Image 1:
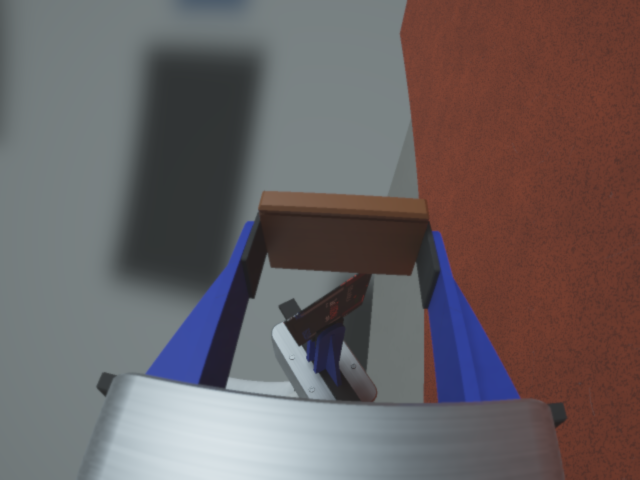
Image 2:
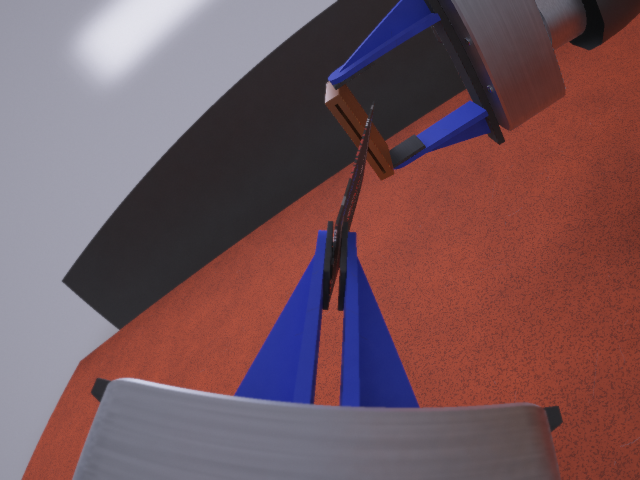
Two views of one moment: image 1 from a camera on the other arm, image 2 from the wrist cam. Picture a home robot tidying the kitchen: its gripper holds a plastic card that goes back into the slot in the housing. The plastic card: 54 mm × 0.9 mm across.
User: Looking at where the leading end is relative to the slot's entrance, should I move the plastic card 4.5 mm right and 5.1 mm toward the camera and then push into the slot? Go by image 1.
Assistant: Not yet. That move goes the wrong way. Swing the plastic card's rear end 14.7 degrees toward the camera, pivoting on its leading end. Roll it 38.6 degrees counterclockwise, as seen from its rear end. Move the plastic card 4.5 mm right and 5.1 mm away from the camera. Then slide it straight in.

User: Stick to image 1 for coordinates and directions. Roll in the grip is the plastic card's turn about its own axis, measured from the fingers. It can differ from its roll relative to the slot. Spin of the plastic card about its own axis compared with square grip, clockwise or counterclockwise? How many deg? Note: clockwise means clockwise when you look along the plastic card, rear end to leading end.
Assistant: Clockwise, 2.4 degrees
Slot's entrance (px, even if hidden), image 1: [341, 263]
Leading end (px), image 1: [330, 292]
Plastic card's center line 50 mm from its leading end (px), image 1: [330, 314]
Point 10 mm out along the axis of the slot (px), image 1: [340, 275]
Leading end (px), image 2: [367, 143]
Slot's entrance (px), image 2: [362, 140]
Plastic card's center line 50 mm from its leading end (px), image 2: [350, 206]
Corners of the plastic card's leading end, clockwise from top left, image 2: [372, 103], [374, 103], [363, 178], [361, 178]
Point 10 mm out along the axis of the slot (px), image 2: [363, 148]
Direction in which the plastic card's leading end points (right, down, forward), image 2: [0.25, -0.75, 0.61]
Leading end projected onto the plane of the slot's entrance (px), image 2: [365, 130]
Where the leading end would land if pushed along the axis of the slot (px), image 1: [330, 272]

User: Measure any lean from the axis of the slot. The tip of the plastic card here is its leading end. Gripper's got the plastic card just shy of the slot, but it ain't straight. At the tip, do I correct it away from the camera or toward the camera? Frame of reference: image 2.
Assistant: Away
